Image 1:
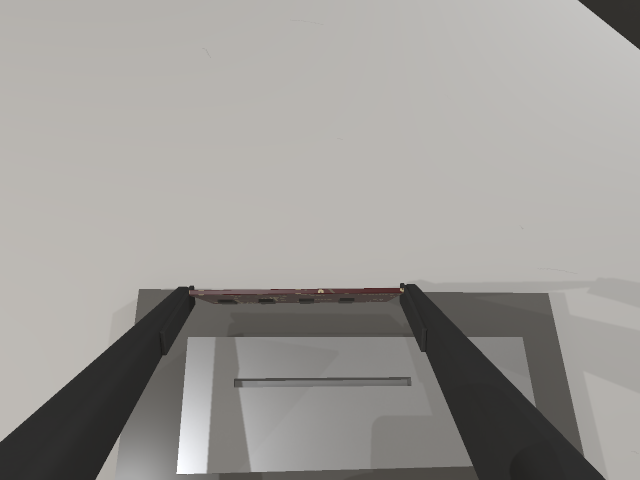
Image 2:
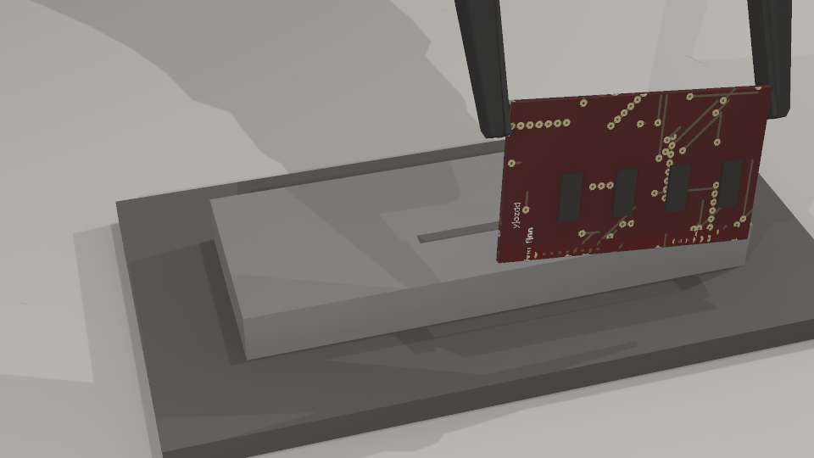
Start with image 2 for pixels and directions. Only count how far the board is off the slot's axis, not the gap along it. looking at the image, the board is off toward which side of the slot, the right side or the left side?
the right side
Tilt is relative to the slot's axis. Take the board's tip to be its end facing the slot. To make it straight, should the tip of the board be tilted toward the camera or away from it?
The tip should be tilted 15° away from the camera.
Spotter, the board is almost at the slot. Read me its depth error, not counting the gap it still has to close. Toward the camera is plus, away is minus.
+22 mm
